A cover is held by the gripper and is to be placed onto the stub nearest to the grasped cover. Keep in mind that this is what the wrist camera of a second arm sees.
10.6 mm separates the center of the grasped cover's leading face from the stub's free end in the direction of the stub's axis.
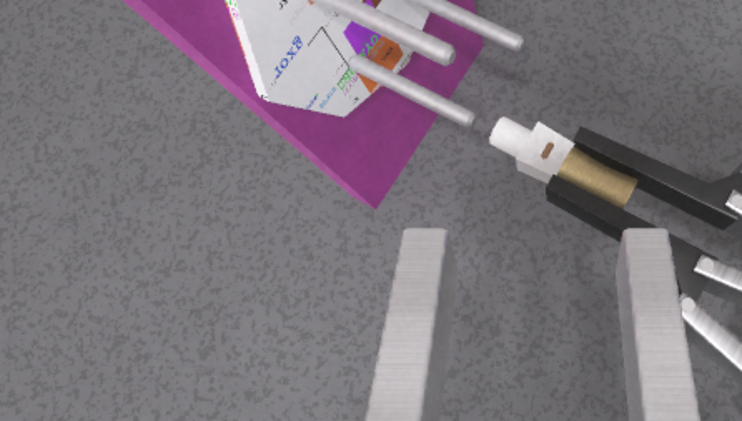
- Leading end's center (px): [497, 130]
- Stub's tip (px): [474, 121]
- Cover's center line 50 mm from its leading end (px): [613, 191]
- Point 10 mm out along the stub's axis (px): [496, 133]
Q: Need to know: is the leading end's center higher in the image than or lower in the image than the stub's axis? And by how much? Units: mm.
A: Higher, 1 mm
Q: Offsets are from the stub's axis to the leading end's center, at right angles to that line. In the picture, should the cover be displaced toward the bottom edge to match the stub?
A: Yes
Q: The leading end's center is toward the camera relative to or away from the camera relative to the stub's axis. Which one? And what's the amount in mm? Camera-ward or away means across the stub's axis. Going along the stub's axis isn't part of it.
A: Toward, 3 mm
